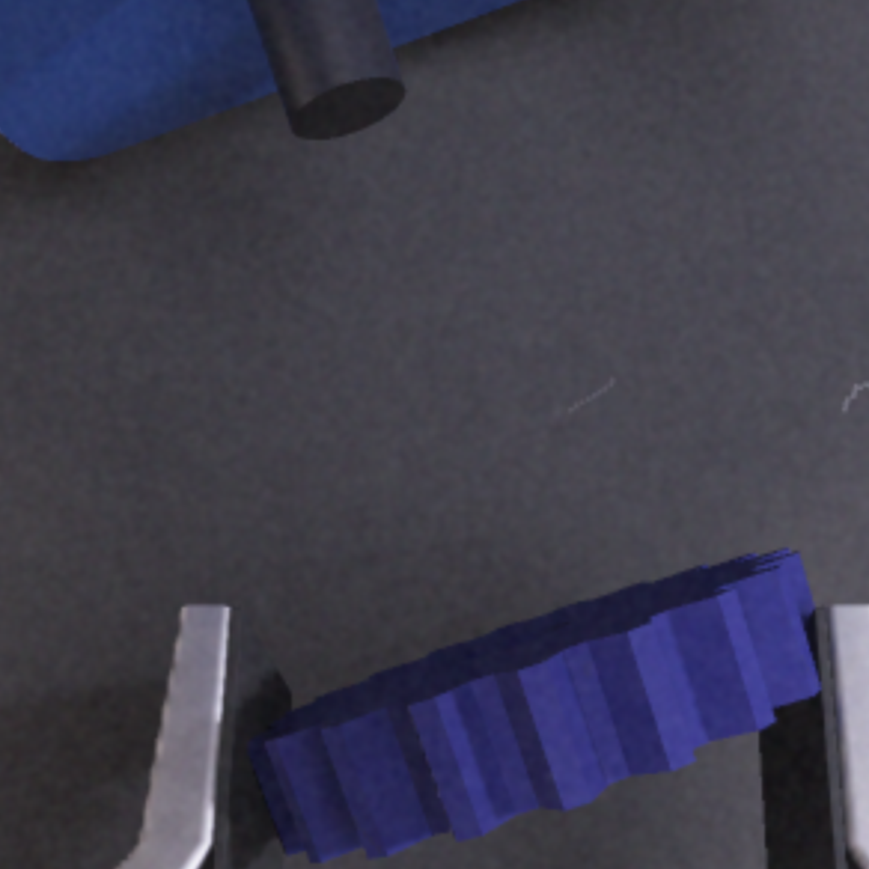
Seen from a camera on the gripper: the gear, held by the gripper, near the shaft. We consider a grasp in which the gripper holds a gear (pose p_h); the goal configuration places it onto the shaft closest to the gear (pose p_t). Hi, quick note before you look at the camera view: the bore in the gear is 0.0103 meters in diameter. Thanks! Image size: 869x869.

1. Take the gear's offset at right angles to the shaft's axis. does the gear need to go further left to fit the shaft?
no

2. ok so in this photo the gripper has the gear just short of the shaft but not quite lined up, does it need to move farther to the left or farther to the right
farther to the right

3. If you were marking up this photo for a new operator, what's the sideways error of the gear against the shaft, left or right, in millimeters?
Left, 1 mm
